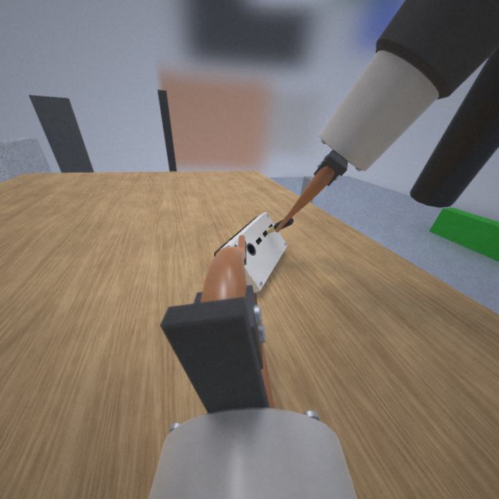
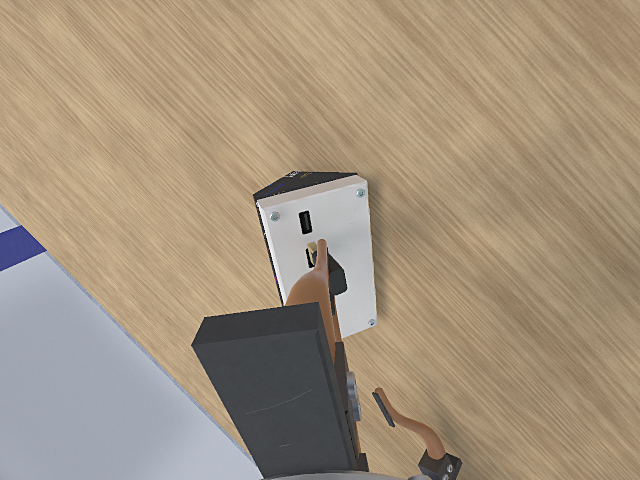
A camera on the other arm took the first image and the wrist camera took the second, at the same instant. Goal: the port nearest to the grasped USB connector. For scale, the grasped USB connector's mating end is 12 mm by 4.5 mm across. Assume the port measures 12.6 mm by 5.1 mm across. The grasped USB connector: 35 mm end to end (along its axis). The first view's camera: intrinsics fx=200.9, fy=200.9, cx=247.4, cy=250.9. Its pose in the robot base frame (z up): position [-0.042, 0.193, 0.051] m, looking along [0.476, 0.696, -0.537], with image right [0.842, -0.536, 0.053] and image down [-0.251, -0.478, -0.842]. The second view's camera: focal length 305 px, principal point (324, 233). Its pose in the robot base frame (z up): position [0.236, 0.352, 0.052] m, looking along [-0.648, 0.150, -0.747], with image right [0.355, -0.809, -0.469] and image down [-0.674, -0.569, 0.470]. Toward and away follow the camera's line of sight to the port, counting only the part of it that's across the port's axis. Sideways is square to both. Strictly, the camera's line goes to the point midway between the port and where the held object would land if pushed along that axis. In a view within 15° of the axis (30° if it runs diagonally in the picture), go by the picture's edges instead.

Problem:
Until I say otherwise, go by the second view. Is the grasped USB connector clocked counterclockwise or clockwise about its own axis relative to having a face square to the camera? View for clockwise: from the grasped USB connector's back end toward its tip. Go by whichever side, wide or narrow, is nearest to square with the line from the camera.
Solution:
clockwise

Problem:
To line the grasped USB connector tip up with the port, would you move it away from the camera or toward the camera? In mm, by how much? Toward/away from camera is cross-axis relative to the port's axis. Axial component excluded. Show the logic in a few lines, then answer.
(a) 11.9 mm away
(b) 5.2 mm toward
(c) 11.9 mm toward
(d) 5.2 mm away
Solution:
The second view: tip at (312, 251), port at (312, 257)
The first view: tip at (268, 231), port at (265, 233)
Let g be the gap along the axis, d the offset away from the second view's camera, and s the offset to the right in the second view
s ≈ 2.1 mm
In the second view it looks -2.6 mm out along the axis: 0.56 g + 0.83 d - 0.01 s = -2.6
In the first view it looks 5.4 mm out along the axis: 0.86 g - 0.43 d + 0.26 s = 5.4
Solving: g = 3.1 mm, d = -5.2 mm
Answer: d

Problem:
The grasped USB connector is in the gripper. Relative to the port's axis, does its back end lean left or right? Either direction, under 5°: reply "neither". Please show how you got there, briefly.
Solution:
Tip at (312, 251)
30 mm back along its center line: (334, 277)
If it were straight, that would be at (332, 279)
The difference has a component of 2.9 px right
At about 2.1 px/mm, that's 2.9 / 2.1 = 1.4 mm
Its back end leans asin(1.4 / 30) = 3° that way, so its tip points left
Answer: neither

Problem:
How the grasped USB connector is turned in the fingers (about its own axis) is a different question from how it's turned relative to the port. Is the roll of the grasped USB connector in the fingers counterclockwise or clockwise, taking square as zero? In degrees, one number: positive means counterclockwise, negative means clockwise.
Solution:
0

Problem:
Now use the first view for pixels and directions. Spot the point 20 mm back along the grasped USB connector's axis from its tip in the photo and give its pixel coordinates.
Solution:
(281, 224)

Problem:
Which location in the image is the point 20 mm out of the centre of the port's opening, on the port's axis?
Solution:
(277, 227)

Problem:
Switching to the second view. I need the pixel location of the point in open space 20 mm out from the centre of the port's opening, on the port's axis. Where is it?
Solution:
(324, 275)

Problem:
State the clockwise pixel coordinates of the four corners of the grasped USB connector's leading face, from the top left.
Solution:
(306, 243), (314, 241), (318, 259), (310, 261)

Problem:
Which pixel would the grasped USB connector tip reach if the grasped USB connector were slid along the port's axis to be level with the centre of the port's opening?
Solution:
(310, 249)

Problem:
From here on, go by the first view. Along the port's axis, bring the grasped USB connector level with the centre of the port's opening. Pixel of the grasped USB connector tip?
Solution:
(266, 232)

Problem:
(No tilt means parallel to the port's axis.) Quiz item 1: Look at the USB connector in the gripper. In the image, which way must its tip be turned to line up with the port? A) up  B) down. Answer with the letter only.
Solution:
B

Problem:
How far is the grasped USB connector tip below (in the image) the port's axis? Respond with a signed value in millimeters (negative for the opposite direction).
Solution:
-0.9
